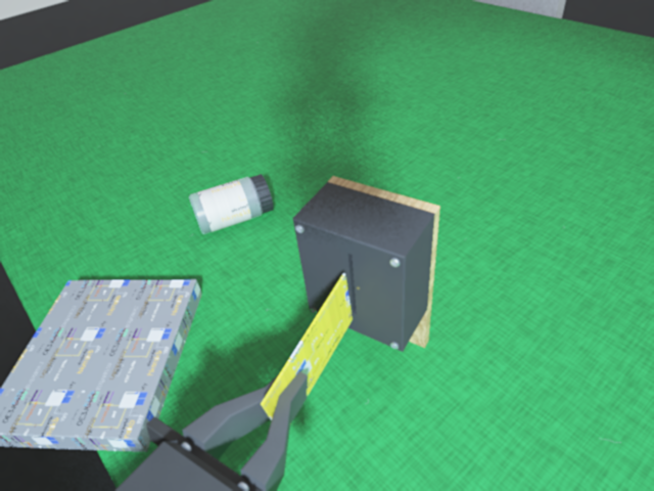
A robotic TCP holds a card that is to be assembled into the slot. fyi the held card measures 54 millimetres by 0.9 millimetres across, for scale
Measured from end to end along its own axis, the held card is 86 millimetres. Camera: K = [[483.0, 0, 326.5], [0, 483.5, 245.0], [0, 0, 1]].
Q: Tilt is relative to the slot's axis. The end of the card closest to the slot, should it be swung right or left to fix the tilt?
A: It should be swung right.
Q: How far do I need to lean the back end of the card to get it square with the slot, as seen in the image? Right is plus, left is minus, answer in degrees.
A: -4.5°
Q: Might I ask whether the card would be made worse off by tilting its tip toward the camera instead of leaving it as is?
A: Yes
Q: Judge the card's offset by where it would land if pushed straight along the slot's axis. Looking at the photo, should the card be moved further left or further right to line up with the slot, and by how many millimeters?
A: Further left, 2.4 mm
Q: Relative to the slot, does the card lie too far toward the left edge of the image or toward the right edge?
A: It lies too far toward the right edge.
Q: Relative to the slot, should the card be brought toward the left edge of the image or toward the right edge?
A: It should be brought toward the left edge.
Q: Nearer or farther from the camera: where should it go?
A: nearer
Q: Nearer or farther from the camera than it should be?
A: farther
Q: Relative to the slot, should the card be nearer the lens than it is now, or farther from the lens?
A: Nearer
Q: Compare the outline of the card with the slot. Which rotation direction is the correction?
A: Counterclockwise
